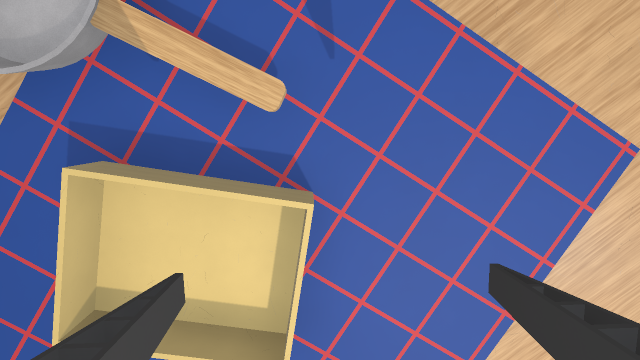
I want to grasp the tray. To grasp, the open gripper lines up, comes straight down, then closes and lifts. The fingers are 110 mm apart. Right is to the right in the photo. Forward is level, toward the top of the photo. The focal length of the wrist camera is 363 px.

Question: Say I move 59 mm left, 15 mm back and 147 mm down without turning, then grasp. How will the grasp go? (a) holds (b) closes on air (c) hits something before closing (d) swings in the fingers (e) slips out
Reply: a
